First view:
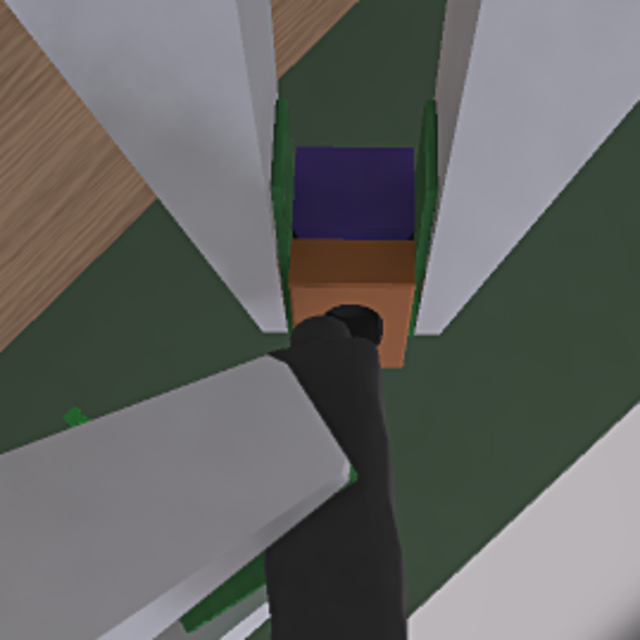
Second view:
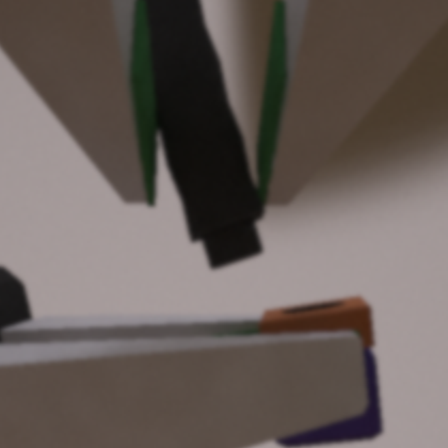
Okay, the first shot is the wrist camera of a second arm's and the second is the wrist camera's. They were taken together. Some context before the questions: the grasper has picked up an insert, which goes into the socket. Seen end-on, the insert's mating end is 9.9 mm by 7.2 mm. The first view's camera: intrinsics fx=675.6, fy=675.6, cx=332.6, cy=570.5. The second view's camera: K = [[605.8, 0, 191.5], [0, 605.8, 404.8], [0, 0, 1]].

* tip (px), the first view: (322, 345)
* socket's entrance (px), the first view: (351, 330)
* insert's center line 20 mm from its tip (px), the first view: (332, 488)
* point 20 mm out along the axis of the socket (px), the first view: (348, 462)
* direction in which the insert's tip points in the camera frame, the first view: [-0.06, -0.90, 0.42]
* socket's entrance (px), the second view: (312, 307)
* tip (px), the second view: (237, 261)
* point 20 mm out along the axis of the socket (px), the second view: (298, 191)
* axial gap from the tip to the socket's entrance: 10.4 mm
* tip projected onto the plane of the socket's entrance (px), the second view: (246, 320)
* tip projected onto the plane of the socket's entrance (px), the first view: (324, 271)
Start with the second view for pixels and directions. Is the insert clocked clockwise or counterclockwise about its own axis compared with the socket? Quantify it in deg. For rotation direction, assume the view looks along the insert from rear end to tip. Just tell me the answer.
9° counterclockwise
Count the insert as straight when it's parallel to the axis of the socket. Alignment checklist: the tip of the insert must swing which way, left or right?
left
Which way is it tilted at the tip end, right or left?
right
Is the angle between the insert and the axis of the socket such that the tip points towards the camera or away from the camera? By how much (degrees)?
6° towards
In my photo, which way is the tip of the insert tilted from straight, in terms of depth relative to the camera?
Toward the camera
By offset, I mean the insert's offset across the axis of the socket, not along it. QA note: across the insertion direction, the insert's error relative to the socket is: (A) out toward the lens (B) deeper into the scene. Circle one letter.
A
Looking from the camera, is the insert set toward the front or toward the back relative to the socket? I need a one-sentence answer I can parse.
It is set toward the front.
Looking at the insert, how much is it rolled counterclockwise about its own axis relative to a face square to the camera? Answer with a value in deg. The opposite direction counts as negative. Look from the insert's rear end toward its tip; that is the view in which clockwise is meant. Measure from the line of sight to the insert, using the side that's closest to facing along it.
+3
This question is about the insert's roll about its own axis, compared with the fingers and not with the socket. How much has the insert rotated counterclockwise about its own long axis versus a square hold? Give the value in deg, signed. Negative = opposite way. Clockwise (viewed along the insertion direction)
-2
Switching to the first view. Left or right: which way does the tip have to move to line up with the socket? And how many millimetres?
3.7 mm right
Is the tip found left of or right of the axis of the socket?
left
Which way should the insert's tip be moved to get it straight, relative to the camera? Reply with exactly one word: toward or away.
toward
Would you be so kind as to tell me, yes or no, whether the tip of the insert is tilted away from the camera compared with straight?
Yes
